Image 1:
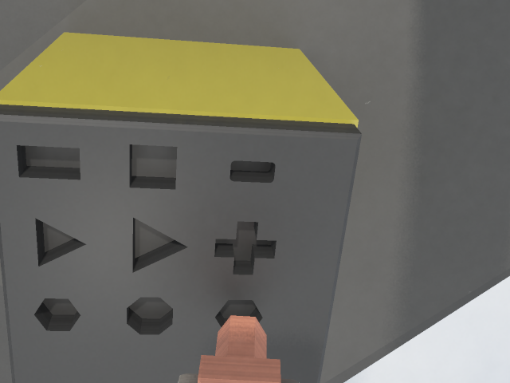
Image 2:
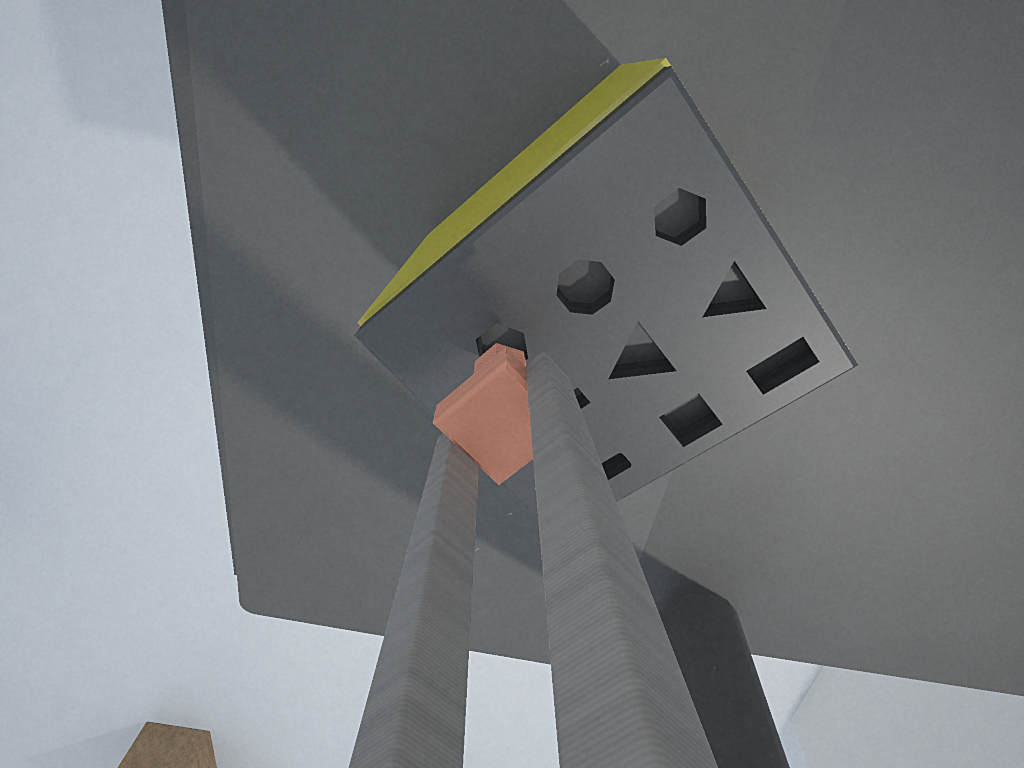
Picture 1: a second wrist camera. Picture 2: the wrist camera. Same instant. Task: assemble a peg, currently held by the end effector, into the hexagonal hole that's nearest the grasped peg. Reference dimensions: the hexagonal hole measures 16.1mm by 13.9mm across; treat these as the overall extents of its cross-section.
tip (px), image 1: [242, 333]
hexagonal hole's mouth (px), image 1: [238, 317]
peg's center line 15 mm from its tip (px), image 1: [240, 365]
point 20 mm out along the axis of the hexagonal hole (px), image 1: [243, 357]
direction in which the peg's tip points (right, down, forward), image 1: [0.02, -0.41, 0.91]
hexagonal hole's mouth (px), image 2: [502, 349]
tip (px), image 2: [502, 369]
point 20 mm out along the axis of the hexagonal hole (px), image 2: [495, 381]
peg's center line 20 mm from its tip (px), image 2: [502, 400]
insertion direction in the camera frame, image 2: [0.07, -0.47, 0.88]
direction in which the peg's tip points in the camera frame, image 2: [-0.01, -0.40, 0.91]
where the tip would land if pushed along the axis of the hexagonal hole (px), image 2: [505, 353]
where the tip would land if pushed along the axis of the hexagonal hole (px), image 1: [239, 313]

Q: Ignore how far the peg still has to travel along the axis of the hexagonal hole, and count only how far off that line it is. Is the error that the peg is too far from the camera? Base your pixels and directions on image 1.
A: No

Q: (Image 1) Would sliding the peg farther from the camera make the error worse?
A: No

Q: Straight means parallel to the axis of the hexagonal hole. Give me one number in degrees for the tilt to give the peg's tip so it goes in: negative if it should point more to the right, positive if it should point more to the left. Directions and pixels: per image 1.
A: +7°

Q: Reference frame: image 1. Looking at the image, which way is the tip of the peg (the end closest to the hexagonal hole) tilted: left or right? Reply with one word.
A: right

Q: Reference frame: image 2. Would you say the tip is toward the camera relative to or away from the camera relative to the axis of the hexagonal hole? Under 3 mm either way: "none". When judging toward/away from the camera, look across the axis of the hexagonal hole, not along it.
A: none

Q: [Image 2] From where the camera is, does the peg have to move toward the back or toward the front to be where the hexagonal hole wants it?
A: front
